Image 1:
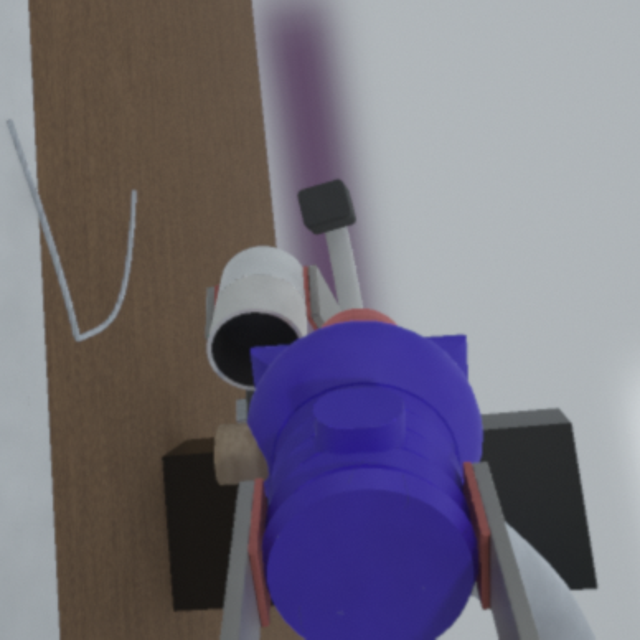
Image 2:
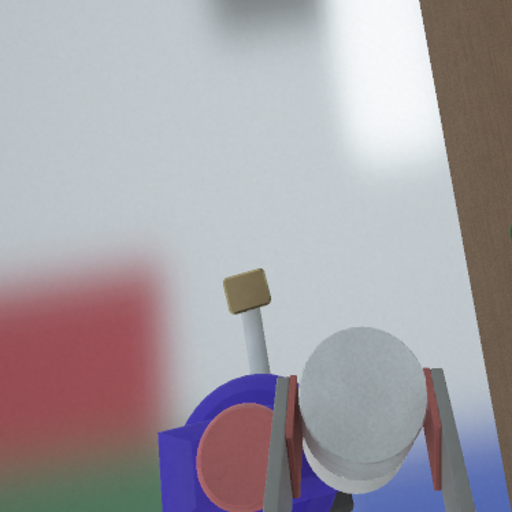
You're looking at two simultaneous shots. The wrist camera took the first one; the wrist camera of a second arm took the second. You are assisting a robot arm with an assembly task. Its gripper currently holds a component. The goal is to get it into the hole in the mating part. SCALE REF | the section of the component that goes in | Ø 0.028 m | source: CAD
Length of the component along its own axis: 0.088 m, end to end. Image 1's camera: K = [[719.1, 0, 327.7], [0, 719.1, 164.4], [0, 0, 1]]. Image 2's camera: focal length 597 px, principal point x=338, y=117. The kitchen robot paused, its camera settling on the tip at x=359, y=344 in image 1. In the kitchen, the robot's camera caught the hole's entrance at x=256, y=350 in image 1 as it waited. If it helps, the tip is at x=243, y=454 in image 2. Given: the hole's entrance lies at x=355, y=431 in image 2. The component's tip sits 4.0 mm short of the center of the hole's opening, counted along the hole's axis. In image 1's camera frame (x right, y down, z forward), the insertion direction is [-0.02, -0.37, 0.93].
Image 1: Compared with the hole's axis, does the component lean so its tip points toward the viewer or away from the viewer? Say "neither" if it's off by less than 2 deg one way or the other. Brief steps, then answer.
If it were straight, the component would be seen about 36° from end-on
It's seen about 29° from end-on
Its rear end leans 36 - 29 = 7° toward the viewer, so its tip points away from the viewer
Answer: away
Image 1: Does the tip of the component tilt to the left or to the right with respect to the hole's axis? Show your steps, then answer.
Tip at x=359, y=344
50 mm back along its center line: x=364, y=449
If it were straight, that would be at x=372, y=469
The difference has a component of 9.2 px to the left
At about 4.16 px/mm, that's 9.2 / 4.16 = 2.2 mm
Its rear end leans asin(2.2 / 50) = 3° that way, so its tip points to the right
Answer: right
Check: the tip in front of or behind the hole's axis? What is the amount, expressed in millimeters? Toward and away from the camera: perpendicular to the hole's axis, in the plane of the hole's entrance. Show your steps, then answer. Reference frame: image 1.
Image 1: tip at x=359, y=344, hole at x=256, y=350
Image 2: tip at x=243, y=454, hole at x=355, y=431
Let g be the gap along the axis, d the offset away from image 1's camera, and s the offset to the right in image 1
s ≈ 31.9 mm
In image 1 it looks -4.7 mm out along the axis: 0.59 g + 0.8 d - 0.09 s = -4.7
In image 2 it looks -29.6 mm across the axis (right is positive): 0.54 d - 0.84 s = -29.6
Solving: g = 3.9 mm, d = -5.2 mm
Answer: in front, 5.2 mm
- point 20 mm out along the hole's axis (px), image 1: x=251, y=393
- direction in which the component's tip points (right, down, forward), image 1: [0.02, -0.26, 0.97]
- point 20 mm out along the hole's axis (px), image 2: x=351, y=446
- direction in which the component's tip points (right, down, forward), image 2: [0.03, -0.54, -0.84]
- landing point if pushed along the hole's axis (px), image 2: x=242, y=451
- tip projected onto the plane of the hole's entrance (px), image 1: x=359, y=336
